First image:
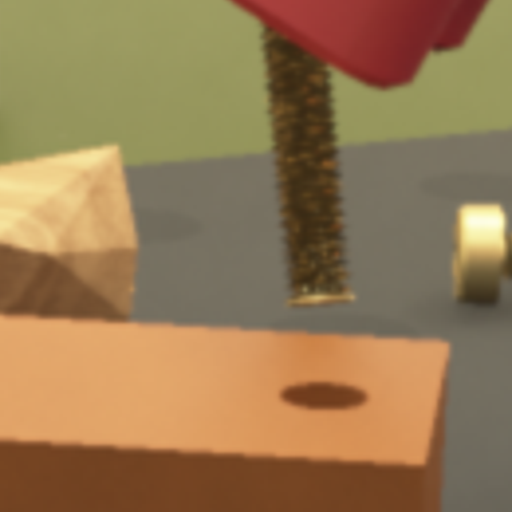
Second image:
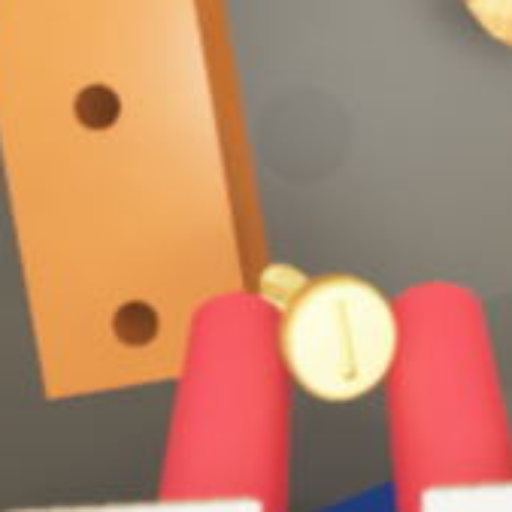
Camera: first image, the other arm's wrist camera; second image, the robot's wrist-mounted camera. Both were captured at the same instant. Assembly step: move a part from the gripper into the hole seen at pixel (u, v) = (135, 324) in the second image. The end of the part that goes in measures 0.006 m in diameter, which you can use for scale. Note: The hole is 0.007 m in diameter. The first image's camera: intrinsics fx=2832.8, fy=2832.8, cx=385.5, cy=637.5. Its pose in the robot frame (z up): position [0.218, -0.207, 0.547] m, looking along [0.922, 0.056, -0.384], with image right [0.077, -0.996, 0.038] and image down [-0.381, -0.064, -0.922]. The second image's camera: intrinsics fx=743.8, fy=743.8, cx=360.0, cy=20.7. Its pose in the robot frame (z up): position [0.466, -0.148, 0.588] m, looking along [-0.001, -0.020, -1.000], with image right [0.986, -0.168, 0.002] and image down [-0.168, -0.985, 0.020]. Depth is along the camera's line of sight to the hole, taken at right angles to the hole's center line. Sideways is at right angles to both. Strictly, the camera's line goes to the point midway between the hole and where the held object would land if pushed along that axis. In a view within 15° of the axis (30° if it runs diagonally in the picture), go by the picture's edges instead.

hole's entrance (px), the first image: (324, 396)
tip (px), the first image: (320, 304)
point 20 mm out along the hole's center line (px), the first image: (332, 139)
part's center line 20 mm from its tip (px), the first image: (297, 64)
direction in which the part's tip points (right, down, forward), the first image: [0.09, 0.99, 0.07]
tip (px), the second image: (279, 284)
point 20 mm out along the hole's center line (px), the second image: (85, 395)
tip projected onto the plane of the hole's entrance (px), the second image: (280, 282)
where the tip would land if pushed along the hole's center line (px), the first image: (319, 315)
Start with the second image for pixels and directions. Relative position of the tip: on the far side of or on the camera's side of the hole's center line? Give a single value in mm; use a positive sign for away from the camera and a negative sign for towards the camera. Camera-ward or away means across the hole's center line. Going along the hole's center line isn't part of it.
-15
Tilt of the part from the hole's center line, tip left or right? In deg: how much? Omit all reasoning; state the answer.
left, 8.9 degrees
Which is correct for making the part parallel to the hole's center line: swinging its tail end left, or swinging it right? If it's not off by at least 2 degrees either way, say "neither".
left
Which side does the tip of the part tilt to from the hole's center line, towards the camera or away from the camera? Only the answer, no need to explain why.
away
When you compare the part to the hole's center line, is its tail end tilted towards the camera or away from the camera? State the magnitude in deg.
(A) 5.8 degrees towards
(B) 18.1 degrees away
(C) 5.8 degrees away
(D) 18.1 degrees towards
D
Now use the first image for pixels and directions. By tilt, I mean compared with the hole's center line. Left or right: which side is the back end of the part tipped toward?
Left
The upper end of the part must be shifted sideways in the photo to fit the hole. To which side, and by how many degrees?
Right, 7.2°
